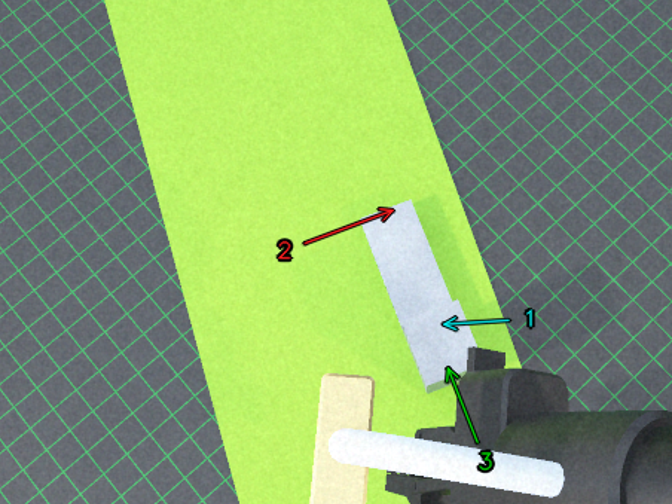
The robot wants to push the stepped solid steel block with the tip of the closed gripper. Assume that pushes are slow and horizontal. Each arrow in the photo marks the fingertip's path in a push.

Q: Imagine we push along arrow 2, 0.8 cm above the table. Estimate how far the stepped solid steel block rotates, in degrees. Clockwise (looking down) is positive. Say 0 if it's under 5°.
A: 21

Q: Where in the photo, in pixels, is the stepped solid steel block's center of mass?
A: [431, 323]

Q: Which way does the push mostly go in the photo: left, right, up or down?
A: right

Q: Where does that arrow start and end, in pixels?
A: From [304, 243] to [392, 210]
